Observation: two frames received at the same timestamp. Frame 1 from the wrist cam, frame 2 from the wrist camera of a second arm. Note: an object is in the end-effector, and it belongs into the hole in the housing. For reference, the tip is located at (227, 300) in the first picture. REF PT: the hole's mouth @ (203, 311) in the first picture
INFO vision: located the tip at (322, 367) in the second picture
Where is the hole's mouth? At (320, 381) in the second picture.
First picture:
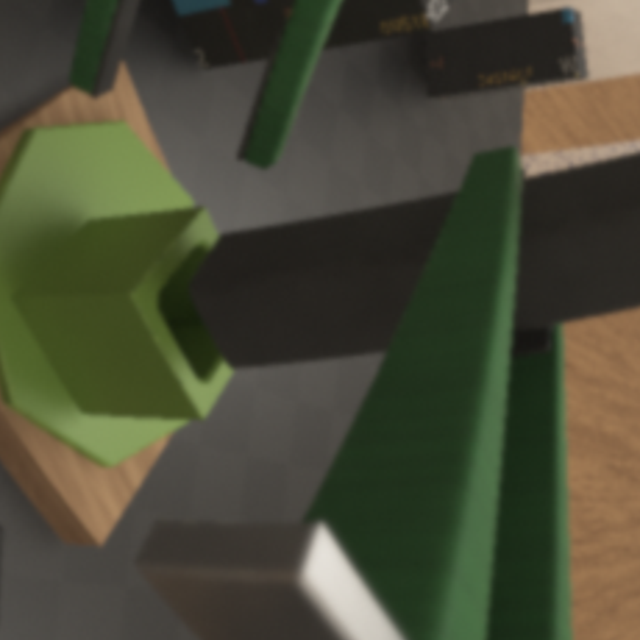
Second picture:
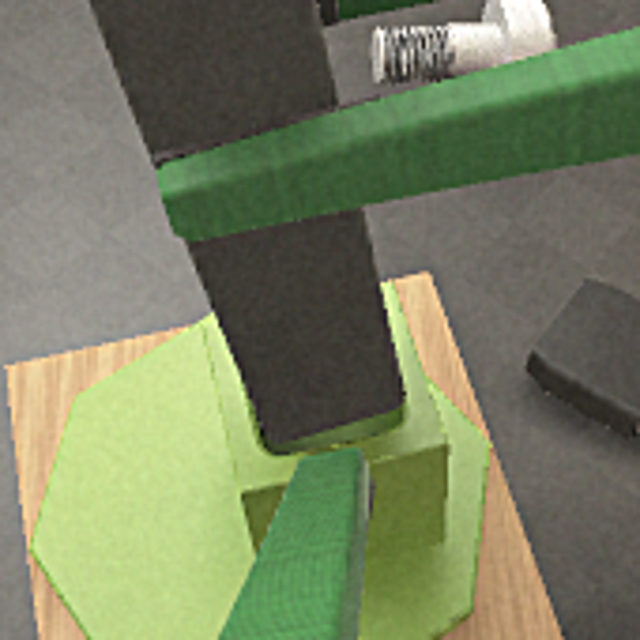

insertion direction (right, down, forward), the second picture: [0.03, 0.64, 0.77]

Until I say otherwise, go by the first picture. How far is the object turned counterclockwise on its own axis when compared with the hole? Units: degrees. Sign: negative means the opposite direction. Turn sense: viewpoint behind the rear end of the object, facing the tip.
0
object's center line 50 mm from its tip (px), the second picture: (261, 176)

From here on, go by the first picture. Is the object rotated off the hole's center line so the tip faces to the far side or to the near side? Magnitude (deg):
near side, 6°
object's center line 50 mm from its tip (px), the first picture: (434, 269)
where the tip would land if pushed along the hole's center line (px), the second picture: (325, 394)
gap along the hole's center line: 8 mm
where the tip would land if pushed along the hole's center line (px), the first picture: (198, 302)
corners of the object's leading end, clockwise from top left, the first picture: (223, 227), (262, 311), (232, 375), (186, 287)
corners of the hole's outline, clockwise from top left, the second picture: (237, 341), (370, 310), (407, 423), (265, 457)
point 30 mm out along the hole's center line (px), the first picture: (313, 304)

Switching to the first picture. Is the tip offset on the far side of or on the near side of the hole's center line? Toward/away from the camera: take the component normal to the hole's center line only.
near side
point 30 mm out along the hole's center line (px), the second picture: (308, 278)
